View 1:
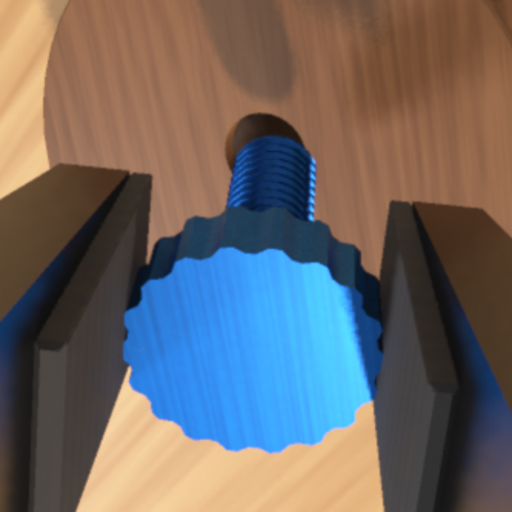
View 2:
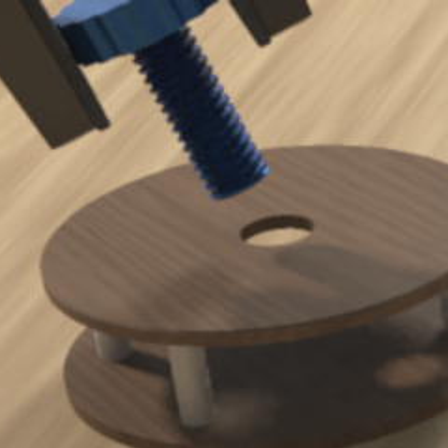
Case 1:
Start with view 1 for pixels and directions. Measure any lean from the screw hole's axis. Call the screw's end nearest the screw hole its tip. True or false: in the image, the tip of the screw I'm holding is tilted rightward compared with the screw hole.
False

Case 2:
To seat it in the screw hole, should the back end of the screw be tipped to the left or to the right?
left

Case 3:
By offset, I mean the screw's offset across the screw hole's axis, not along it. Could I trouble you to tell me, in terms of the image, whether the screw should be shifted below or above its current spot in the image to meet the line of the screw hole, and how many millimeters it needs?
Below, 1.6 mm

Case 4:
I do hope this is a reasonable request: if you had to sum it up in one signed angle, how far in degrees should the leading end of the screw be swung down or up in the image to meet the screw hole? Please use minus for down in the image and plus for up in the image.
-11°

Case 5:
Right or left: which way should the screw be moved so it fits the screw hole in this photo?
left

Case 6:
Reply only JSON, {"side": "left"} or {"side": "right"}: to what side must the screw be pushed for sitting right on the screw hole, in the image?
{"side": "left"}
